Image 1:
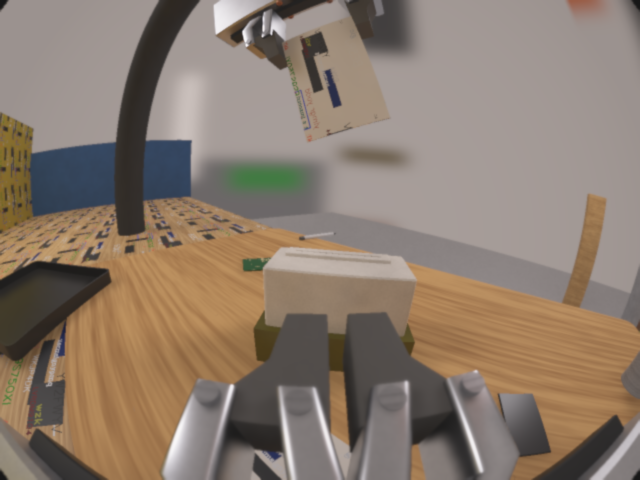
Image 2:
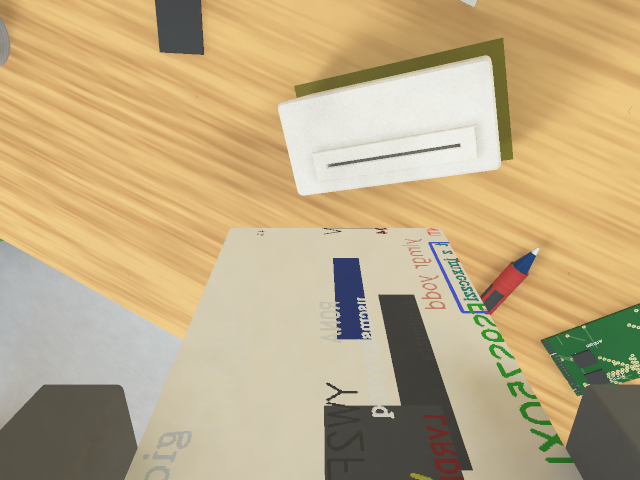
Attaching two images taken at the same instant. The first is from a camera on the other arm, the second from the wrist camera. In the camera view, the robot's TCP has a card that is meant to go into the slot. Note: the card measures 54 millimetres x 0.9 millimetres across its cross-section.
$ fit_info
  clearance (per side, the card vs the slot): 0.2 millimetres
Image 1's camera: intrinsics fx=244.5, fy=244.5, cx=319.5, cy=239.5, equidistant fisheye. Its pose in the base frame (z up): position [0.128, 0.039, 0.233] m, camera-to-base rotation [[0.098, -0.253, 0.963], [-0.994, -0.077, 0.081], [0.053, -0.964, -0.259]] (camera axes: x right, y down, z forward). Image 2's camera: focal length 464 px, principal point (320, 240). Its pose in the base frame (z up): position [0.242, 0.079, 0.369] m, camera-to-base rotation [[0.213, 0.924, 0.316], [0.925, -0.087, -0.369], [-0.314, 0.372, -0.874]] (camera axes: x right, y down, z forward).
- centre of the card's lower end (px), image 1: (347, 129)
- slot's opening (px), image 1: (338, 253)
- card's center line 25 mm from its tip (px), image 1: (337, 94)
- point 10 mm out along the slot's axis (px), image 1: (339, 238)
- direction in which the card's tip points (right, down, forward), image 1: [0.23, 0.97, 0.11]
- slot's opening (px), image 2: (390, 156)
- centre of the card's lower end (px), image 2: (335, 229)
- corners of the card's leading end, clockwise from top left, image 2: (235, 227), (435, 227), (434, 230), (236, 230)
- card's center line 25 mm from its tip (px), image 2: (339, 279)
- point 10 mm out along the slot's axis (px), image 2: (385, 161)
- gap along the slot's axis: 77 mm
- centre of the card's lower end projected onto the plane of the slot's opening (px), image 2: (390, 161)
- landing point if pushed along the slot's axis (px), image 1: (339, 252)
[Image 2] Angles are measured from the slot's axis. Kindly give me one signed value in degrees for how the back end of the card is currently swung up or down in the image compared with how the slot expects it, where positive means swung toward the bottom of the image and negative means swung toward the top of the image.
+2.8°
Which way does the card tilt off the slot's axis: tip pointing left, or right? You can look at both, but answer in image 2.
left
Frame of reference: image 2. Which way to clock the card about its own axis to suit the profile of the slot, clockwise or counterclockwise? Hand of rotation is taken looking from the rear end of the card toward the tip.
counterclockwise
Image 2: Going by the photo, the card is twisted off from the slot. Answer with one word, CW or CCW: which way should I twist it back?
CCW
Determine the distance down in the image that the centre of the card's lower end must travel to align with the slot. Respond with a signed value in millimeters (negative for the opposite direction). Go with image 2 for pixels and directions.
-2
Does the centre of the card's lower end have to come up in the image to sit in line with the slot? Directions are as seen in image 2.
yes
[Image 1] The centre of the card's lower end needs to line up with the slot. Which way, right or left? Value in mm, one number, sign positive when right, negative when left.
0
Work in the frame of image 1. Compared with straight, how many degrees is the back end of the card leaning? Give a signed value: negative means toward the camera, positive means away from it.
+7.1°
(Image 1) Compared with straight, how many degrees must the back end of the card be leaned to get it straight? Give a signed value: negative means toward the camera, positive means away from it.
-7.1°
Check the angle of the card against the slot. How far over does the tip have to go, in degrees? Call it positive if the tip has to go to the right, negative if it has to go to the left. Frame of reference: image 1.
-17.1°
